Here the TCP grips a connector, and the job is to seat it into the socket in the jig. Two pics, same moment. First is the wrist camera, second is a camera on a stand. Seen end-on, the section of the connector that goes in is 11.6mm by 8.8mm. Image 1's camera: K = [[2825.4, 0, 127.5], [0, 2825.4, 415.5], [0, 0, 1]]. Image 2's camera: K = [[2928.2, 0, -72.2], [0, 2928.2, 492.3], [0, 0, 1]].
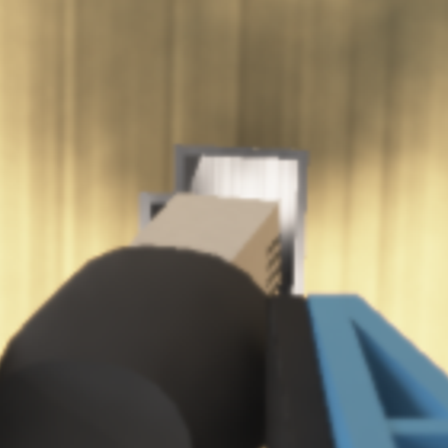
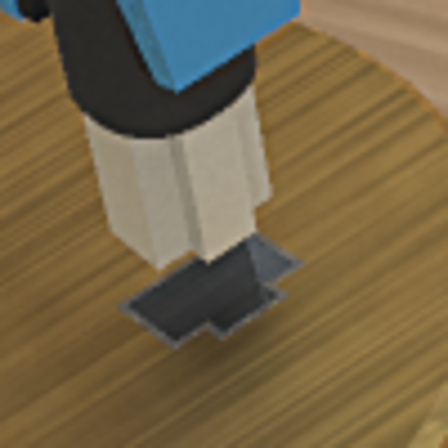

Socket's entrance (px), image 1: (238, 248)
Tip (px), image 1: (228, 284)
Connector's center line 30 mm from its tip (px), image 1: (99, 446)
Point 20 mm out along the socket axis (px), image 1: (209, 345)
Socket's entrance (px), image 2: (210, 285)
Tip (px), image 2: (191, 215)
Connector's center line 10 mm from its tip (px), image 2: (172, 125)
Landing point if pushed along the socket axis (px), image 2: (212, 284)
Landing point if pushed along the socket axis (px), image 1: (238, 251)
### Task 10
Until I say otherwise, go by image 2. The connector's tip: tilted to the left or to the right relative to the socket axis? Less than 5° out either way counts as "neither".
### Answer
neither
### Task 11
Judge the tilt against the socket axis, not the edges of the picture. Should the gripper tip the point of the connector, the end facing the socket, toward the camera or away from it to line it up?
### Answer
Toward the camera
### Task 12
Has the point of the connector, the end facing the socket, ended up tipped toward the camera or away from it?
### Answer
Away from it
